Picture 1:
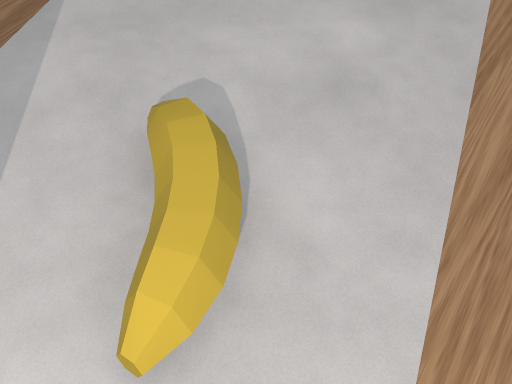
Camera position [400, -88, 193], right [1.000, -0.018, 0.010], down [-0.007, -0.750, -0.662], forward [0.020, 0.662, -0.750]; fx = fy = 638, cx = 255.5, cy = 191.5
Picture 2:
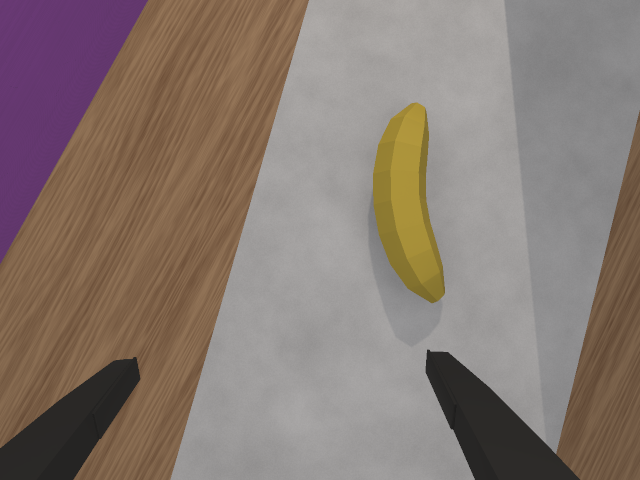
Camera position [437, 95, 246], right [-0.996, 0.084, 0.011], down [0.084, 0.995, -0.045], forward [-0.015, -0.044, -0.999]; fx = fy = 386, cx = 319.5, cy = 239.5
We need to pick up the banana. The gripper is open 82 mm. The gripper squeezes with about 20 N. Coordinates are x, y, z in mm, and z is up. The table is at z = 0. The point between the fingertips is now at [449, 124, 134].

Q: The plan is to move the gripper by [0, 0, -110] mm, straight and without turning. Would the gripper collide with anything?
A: No.

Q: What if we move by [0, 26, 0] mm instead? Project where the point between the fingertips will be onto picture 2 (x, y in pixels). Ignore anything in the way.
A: [290, 457]

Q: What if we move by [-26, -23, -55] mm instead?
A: [348, 269]

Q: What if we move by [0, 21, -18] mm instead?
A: [292, 415]

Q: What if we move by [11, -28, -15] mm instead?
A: [247, 269]
